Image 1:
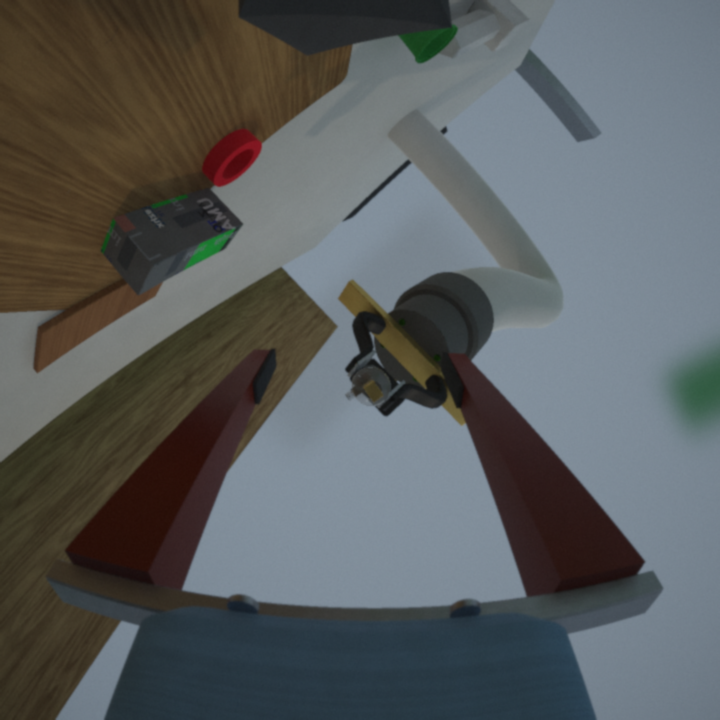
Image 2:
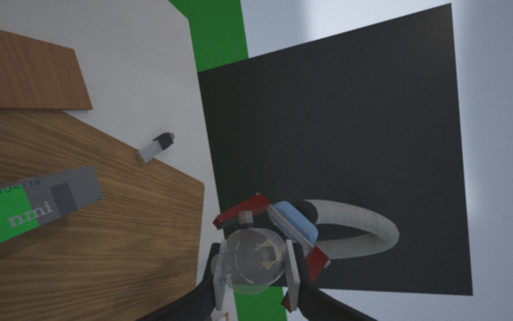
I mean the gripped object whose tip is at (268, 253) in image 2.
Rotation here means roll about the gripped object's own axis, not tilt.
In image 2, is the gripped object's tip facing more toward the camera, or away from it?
away
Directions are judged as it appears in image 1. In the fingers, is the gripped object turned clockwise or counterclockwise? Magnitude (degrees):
clockwise, 8 degrees
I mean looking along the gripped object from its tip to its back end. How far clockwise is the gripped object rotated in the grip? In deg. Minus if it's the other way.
8
